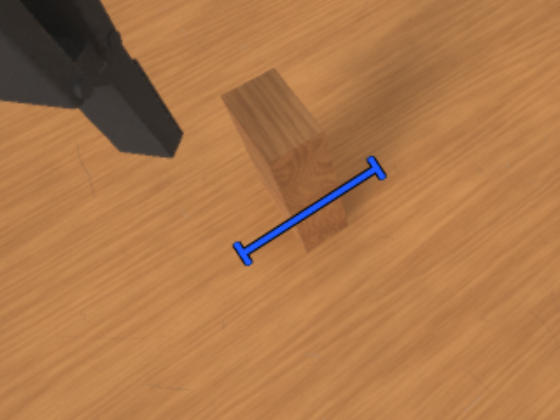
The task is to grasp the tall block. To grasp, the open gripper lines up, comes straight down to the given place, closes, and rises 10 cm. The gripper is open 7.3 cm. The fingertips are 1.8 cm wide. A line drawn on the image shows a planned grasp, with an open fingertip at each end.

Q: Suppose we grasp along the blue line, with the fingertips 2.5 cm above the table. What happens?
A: It's held firmly, and lifts cleanly.
